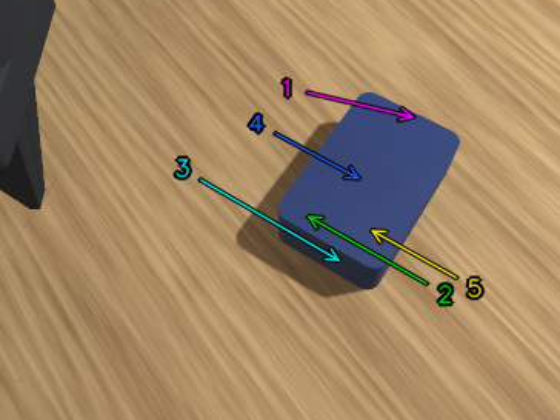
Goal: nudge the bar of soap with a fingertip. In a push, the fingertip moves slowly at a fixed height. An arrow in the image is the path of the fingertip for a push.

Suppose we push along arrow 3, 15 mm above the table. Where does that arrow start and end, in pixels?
From (200, 179) to (338, 260)

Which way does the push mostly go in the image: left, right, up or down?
right

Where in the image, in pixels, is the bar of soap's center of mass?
(368, 186)

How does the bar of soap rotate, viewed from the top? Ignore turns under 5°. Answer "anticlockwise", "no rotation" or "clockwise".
anticlockwise
